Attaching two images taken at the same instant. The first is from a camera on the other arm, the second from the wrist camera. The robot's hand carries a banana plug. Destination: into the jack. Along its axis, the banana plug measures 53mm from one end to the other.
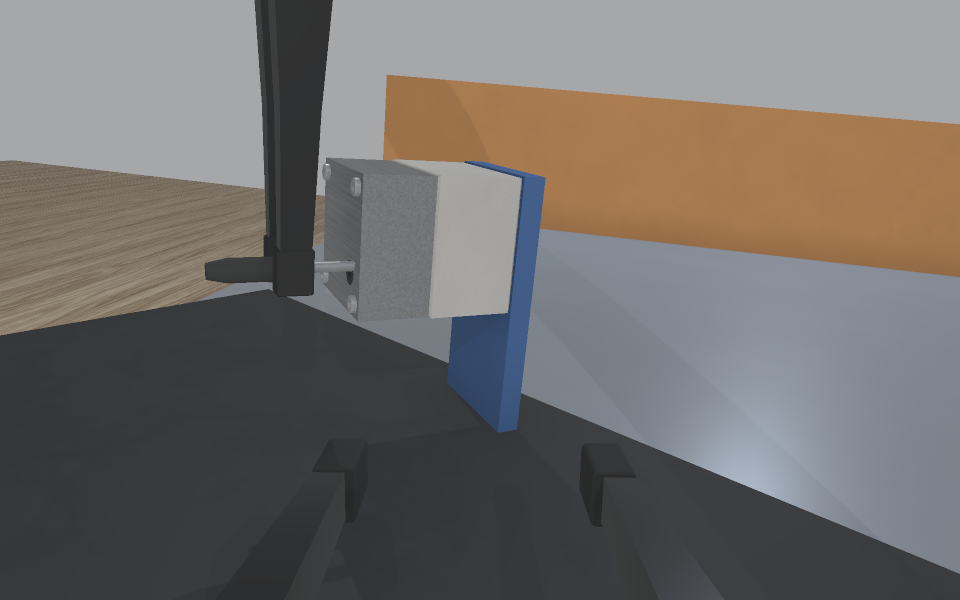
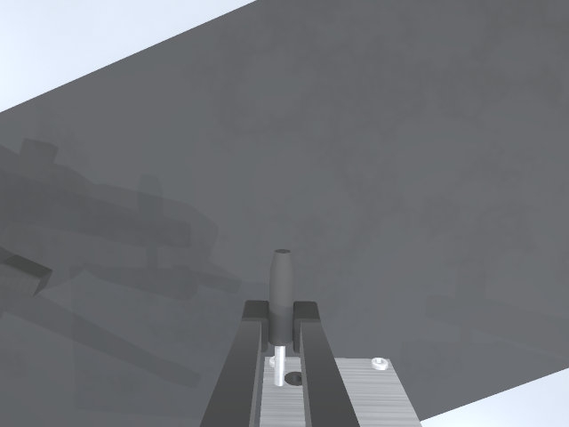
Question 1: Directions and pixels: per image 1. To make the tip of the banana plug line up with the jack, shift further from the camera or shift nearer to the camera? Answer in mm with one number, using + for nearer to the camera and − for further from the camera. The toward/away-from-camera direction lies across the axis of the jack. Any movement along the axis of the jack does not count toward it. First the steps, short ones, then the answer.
Image 1: leading end at (354, 265), jack at (349, 272)
Image 2: leading end at (279, 384), jack at (296, 378)
Let g be the gap along the axis, d the offset away from image 1's camera, and s the offset downward in image 1
s ≈ -2.5 mm
In image 1 it looks -1.9 mm out along the axis: 0.96 g + 0.27 d = -1.9
In image 2 it looks -6.5 mm across the axis (right is positive): 0.95 d - 0.31 s = -6.5
Solving: g = 0.2 mm, d = -7.7 mm
=> -7.7

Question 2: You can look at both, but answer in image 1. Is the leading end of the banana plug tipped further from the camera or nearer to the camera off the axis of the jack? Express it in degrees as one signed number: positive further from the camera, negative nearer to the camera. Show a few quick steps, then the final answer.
If it were straight, the banana plug would be seen about 74° from end-on
It's seen about 74° from end-on
Its back end leans 74 - 74 = 0°
=> 0

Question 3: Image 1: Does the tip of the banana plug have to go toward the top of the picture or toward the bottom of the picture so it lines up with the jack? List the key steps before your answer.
Leading end at (354, 265), jack at (349, 272)
Gap along the axis ≈ 0.2 mm
Pushed straight in, it lands at (355, 265)
Its miss has a component of 6.4 px toward the top of the picture
Scale that way ≈ 2.59 px/mm
Offset = 6.4 / 2.59 = 2.5 mm
=> Down
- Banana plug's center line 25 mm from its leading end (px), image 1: (287, 268)
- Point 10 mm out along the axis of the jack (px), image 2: (297, 355)
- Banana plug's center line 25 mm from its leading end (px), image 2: (280, 323)
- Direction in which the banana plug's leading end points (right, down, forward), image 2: [-0.03, 0.99, 0.17]
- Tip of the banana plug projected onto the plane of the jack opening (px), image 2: (279, 384)
